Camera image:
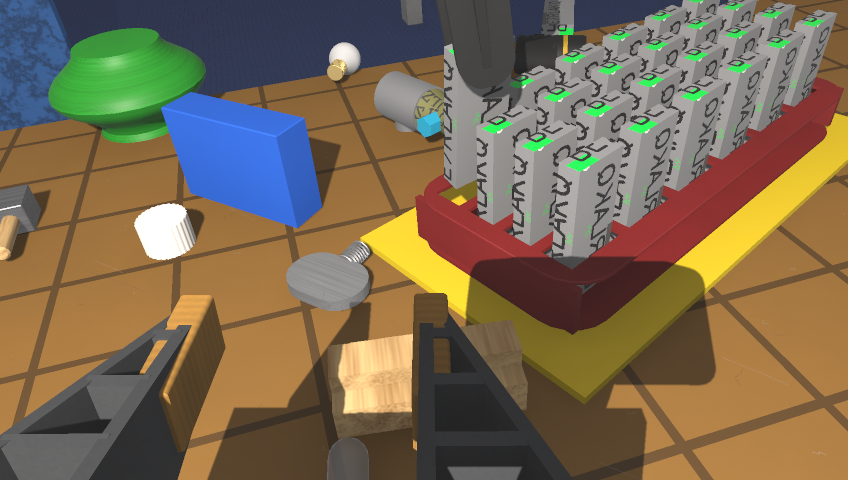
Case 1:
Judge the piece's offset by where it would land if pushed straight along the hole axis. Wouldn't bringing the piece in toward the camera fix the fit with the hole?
No
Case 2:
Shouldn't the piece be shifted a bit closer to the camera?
No
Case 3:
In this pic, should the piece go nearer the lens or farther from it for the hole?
Farther
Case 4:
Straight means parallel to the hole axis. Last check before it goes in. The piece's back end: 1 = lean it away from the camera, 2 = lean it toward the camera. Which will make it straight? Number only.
1
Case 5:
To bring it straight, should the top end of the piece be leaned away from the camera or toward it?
Lean it 11 degrees away from the camera.
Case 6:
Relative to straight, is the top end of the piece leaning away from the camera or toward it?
It leans 11 degrees toward the camera.
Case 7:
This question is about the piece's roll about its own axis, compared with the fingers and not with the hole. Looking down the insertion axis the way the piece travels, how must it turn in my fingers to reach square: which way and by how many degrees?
Clockwise, 23 degrees
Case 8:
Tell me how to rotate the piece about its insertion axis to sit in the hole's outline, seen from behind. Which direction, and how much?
Counterclockwise, 9 degrees
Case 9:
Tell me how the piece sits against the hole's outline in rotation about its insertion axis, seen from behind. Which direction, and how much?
Clockwise, 9 degrees
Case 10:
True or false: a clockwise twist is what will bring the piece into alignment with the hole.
False
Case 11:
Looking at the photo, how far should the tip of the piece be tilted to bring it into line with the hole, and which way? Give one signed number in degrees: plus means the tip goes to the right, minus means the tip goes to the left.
3°
